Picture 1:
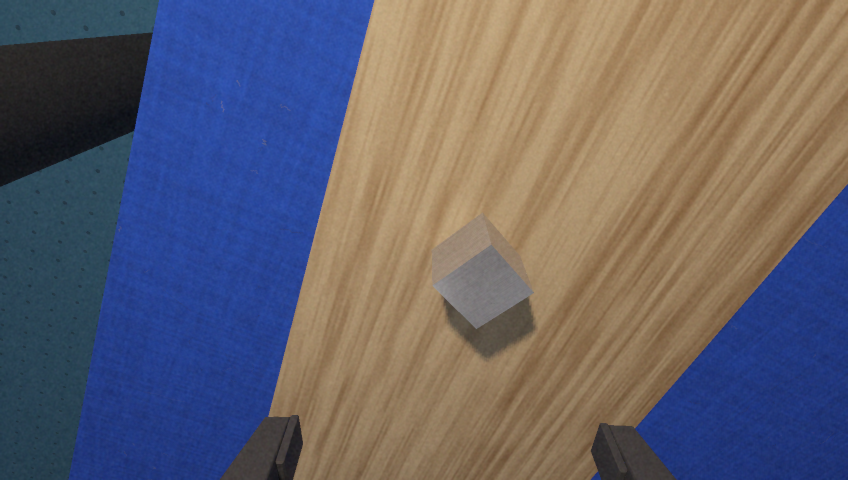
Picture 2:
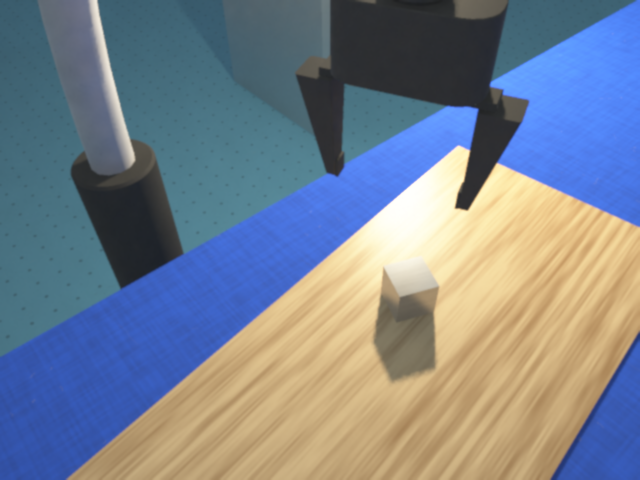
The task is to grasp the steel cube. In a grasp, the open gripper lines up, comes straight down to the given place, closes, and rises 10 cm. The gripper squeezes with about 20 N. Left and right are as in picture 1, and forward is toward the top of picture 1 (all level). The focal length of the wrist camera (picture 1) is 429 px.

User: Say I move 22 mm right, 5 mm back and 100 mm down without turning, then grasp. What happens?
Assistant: It's held firmly, and lifts cleanly.
